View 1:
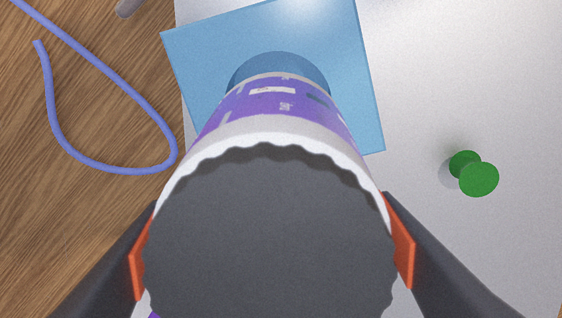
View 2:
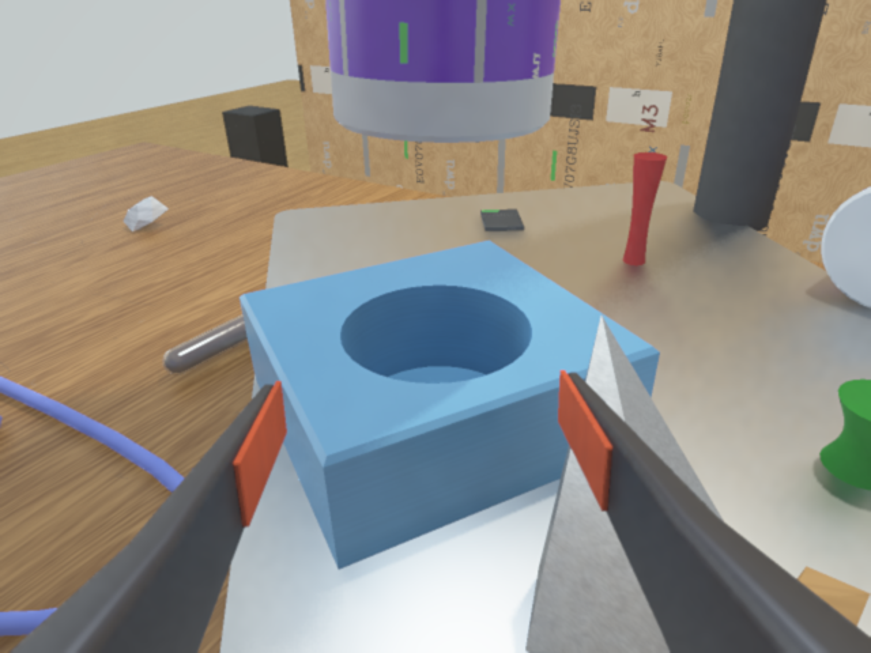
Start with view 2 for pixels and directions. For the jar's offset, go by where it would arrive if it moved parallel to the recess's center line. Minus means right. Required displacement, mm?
3.1 mm

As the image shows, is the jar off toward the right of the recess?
Yes

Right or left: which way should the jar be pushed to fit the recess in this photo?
It should be pushed to the left.

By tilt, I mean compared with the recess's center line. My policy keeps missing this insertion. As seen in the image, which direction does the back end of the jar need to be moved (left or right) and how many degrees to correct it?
Left, 2 degrees

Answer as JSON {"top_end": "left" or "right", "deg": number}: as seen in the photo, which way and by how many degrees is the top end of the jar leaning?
{"top_end": "right", "deg": 2}

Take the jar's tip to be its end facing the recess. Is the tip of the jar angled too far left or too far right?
Too far left

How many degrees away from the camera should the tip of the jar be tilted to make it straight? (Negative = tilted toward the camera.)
2°

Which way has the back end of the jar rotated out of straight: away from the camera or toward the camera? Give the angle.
Away from the camera, 2°

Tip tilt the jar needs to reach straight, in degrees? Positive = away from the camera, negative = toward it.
+2°

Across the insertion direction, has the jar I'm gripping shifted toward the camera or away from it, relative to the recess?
It has shifted away from the camera.

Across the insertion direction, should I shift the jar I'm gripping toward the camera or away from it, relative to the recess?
I should shift it toward the camera.
